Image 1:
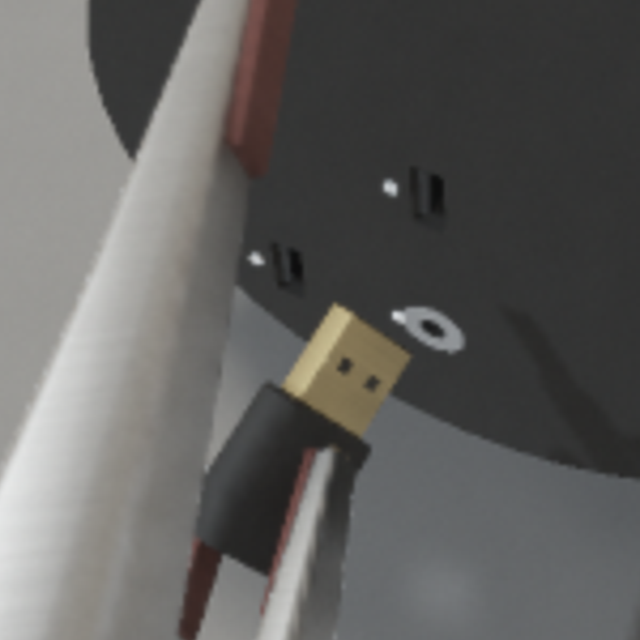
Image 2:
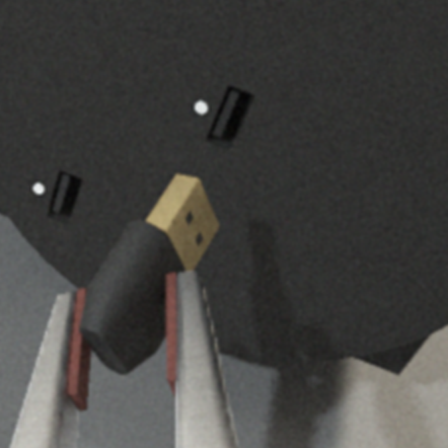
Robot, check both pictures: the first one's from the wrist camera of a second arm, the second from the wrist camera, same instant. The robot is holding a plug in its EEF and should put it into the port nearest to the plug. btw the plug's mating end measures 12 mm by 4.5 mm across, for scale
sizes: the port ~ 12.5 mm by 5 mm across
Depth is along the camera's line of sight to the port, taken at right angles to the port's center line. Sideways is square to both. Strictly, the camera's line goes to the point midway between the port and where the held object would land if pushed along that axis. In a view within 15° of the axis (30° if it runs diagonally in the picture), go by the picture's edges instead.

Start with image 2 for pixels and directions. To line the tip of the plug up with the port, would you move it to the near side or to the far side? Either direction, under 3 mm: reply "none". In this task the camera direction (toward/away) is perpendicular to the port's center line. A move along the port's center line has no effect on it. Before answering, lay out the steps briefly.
Image 2: tip at (198, 200), port at (229, 118)
Image 1: tip at (374, 328), port at (427, 200)
Let g be the gap along the axis, d the offset away from image 2's camera, and s the offset to the right in image 2
s ≈ -0.3 mm
In image 2 it looks 14.3 mm out along the axis: 0.52 g + 0.86 d = 14.3
In image 1 it looks 16.9 mm out along the axis: 0.86 g + 0.47 d - 0.19 s = 16.9
Solving: g = 15.7 mm, d = 7.1 mm
Final answer: near side

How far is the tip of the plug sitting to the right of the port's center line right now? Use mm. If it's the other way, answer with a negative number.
-0.3

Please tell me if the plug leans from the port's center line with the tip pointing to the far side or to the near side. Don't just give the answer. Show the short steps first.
If it were straight, the plug would be seen about 37° from end-on
It's seen about 60° from end-on
Its back end leans 60 - 37 = 23° to the far side, so its tip points to the near side
Final answer: near side

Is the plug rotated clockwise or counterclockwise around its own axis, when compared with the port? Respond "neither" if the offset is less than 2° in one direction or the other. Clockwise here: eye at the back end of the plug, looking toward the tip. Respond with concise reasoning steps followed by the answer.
Across its tip, its midline runs from (187, 197) to (210, 202)
Matched to the port, that would run from (186, 193) to (210, 206)
So it's rolled about 32° counterclockwise
Final answer: counterclockwise

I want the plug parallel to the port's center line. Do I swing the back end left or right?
right

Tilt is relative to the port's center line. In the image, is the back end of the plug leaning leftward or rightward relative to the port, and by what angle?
Leftward, 11°
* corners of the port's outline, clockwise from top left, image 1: (409, 164), (443, 177), (445, 234), (412, 221)
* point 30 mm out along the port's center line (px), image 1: (313, 394)
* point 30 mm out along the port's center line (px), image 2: (194, 219)
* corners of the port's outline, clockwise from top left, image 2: (228, 84), (255, 95), (230, 151), (204, 140)
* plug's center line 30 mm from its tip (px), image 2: (105, 348)
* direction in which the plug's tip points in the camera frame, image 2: [0.48, -0.75, 0.46]
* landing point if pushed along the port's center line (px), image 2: (216, 150)
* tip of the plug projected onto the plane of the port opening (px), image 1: (429, 232)

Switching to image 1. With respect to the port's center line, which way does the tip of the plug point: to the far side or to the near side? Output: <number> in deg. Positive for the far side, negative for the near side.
-25

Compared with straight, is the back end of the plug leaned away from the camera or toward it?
Away from the camera
